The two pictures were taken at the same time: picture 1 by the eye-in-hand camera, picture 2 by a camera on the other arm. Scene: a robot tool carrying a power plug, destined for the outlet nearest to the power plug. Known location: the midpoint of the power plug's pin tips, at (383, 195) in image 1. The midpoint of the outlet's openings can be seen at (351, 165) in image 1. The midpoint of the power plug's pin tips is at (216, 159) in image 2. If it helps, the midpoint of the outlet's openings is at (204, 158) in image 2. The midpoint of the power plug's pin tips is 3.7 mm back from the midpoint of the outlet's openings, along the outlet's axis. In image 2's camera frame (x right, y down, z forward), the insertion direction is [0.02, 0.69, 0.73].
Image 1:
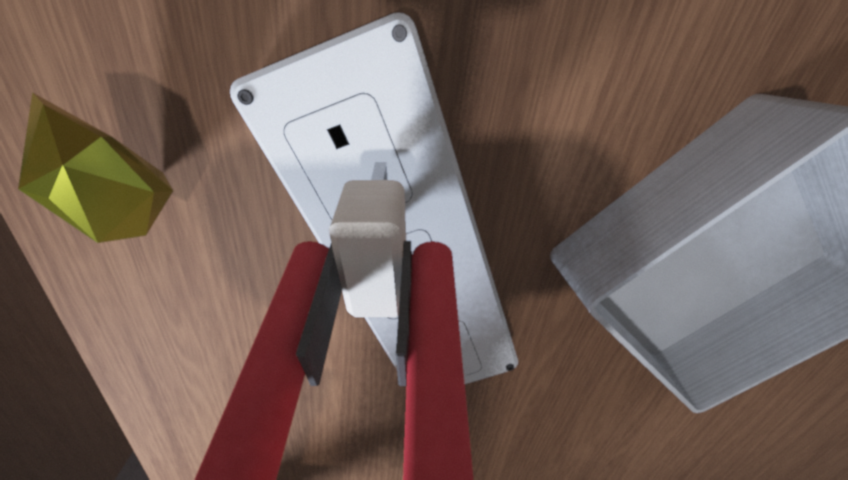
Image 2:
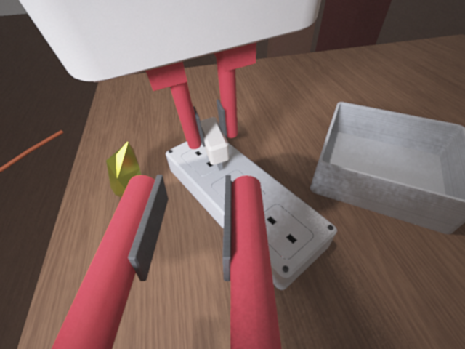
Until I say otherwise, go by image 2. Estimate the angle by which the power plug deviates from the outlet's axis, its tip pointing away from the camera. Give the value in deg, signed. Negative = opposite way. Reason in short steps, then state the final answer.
If it were straight, the power plug would be seen about 47° from end-on
It's seen about 36° from end-on
Its tail end leans 47 - 36 = 11° toward the camera, so its tip points away from the camera
Answer: 11

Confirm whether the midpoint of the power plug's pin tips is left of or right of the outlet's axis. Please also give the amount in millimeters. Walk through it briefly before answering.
Tip at (216, 159), outlet at (204, 158)
Gap along the axis ≈ 3.7 mm
Pushed straight in, it lands at (217, 162)
Its miss has a component of 12.4 px right
Scale that way ≈ 0.95 px/mm
Offset = 12.4 / 0.95 = 13.1 mm
Answer: 13.1 mm right

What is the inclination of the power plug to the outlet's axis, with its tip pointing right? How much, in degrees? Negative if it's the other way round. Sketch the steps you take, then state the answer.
Tip at (216, 159)
30 mm back along its center line: (213, 141)
If it were straight, that would be at (214, 136)
The difference has a component of 1.5 px left
At about 1.06 px/mm, that's 1.5 / 1.06 = 1.4 mm
Its tail end leans asin(1.4 / 30) = 3° that way, so its tip points right
Answer: 3

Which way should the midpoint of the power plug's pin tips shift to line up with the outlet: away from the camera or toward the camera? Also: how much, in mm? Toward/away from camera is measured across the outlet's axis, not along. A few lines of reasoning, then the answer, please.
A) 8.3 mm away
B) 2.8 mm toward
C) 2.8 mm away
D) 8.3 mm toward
Image 2: tip at (216, 159), outlet at (204, 158)
Image 1: tip at (383, 195), outlet at (351, 165)
Let g be the gap along the axis, d the offset away from image 2's camera, and s the offset to the right in image 2
s ≈ 13.1 mm
In image 2 it looks -3.1 mm out along the axis: 0.74 g + 0.67 d - 0.02 s = -3.1
In image 1 it looks 6.7 mm out along the axis: 0.33 g - 0.93 d - 0.17 s = 6.7
Solving: g = 3.7 mm, d = -8.3 mm
Answer: A

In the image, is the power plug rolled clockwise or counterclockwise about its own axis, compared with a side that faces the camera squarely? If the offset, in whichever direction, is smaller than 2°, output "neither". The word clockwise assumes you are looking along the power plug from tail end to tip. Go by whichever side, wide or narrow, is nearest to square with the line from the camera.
counterclockwise

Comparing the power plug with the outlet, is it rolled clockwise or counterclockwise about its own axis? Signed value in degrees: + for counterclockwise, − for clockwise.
-19
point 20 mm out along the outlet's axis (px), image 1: (345, 185)
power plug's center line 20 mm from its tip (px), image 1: (378, 228)
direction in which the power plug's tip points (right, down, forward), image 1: [0.00, -0.65, 0.76]
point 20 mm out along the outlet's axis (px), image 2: (201, 144)
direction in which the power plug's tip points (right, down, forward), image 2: [0.04, 0.53, 0.85]
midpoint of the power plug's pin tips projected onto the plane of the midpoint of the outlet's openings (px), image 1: (384, 191)

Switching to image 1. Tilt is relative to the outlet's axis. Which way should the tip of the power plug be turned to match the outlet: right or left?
Left
